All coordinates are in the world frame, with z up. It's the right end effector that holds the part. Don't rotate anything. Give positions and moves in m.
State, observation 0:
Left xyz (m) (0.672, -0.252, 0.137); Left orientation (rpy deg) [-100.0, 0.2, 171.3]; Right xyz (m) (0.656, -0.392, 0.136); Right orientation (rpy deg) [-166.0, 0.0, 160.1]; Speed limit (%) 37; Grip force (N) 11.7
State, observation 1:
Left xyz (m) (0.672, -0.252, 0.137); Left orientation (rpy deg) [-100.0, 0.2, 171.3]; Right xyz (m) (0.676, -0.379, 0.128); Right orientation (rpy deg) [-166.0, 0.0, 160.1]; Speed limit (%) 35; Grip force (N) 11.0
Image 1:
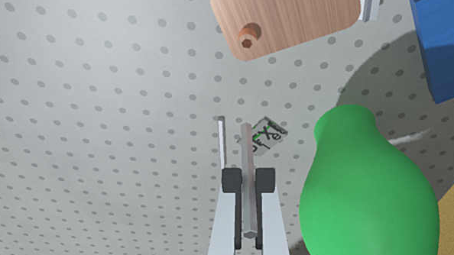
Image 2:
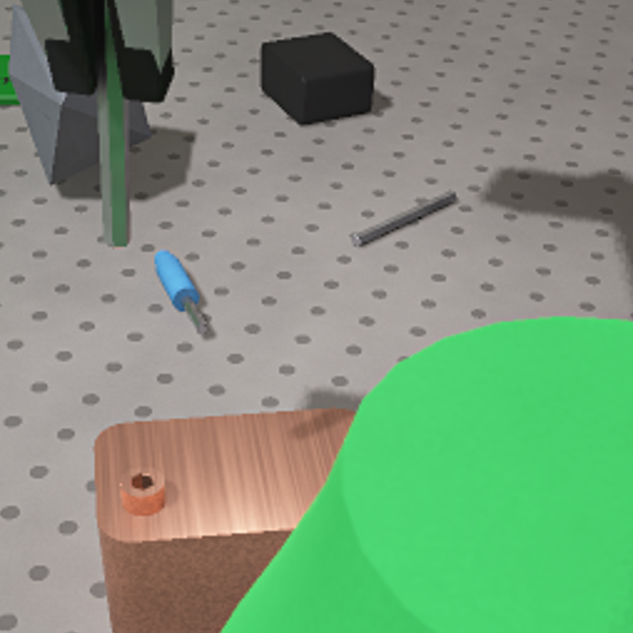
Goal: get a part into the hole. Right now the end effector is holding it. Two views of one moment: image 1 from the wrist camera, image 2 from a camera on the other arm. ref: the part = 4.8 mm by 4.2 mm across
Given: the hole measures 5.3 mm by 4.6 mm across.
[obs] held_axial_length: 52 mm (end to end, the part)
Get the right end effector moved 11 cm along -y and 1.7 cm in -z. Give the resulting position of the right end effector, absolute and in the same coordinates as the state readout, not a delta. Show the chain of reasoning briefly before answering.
Now at (0.676, -0.379, 0.128)
Move by (0.000, -0.110, -0.017)
x: 0.676 + 0.000 = 0.676
y: -0.379 - 0.110 = -0.489
z: 0.128 - 0.017 = 0.111
=> (0.676, -0.489, 0.111)
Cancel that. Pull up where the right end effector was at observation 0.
(0.656, -0.392, 0.136)
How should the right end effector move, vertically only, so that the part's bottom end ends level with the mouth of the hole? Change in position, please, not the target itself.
(0.000, 0.000, -0.059)
